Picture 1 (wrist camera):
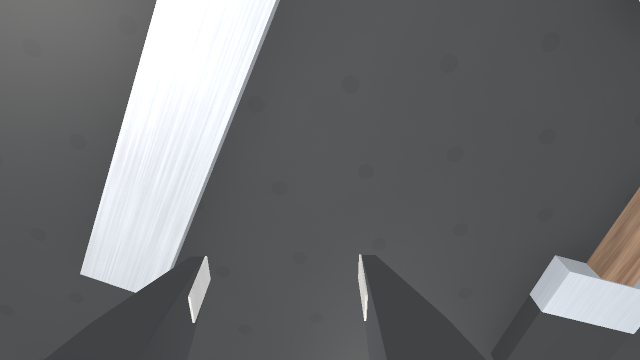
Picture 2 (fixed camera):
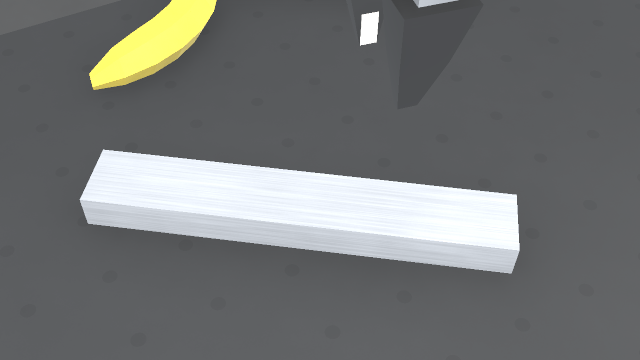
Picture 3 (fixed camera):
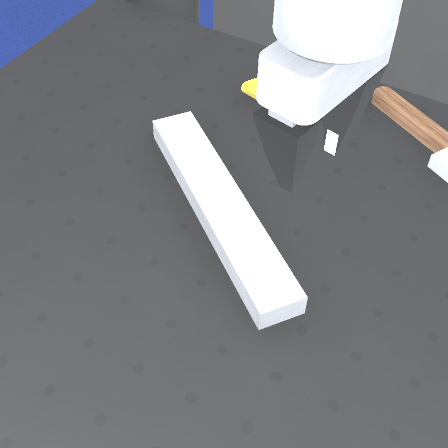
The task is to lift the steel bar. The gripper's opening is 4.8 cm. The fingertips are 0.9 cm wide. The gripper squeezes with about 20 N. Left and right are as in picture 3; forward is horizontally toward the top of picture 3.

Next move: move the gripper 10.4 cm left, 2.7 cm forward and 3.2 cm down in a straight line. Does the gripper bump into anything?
No
